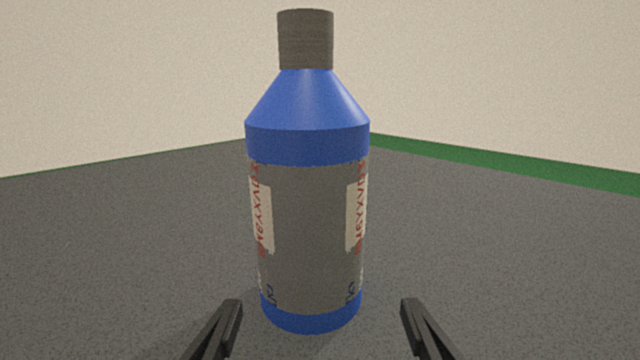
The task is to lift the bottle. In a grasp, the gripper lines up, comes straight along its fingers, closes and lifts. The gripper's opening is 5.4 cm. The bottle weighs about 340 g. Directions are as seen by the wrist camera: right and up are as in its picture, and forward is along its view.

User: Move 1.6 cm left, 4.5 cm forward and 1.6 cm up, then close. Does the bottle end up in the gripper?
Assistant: No

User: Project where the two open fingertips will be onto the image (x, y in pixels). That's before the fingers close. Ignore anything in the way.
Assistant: (234, 234) and (342, 234)

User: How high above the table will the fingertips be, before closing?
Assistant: 6.5 cm

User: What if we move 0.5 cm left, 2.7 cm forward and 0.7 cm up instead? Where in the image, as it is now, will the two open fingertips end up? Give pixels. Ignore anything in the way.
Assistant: (247, 264) and (371, 263)

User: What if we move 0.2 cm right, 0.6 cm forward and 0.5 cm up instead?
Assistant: (252, 286) and (401, 285)

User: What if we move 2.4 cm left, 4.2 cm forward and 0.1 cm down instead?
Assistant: (217, 270) and (327, 269)

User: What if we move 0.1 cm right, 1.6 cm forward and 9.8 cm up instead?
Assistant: (255, 43) and (391, 42)
